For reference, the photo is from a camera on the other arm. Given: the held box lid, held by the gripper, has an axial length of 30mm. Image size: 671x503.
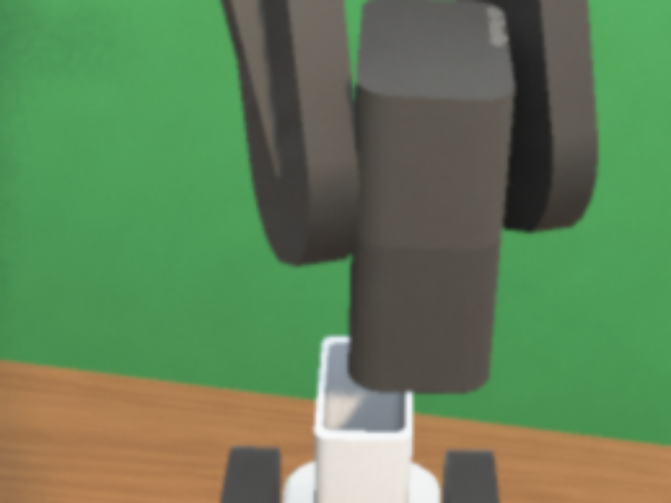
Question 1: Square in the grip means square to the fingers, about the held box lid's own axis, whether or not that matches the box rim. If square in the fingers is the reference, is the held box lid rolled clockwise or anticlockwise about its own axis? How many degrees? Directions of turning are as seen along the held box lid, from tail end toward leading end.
clockwise, 21 degrees
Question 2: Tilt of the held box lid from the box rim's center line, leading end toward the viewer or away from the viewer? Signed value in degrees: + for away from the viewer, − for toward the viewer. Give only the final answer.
3
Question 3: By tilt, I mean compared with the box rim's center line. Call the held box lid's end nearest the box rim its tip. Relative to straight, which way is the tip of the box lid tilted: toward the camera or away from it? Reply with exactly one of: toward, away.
away
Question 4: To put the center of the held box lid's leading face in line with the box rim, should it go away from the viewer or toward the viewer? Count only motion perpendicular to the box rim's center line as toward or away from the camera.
away
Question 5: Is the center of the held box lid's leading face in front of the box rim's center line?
yes
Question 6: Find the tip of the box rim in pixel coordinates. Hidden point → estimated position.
(365, 385)
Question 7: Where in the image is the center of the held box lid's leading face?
(418, 326)
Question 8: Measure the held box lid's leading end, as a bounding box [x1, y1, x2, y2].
[345, 263, 491, 397]
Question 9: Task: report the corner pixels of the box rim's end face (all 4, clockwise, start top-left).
(323, 336), (410, 338), (412, 439), (314, 438)
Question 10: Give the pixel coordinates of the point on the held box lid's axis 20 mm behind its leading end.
(428, 145)
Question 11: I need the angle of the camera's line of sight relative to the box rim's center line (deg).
57 degrees
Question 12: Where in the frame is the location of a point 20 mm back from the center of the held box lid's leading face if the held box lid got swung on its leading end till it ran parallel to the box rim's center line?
(428, 140)
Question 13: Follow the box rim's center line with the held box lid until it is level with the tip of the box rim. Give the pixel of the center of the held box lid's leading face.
(414, 394)
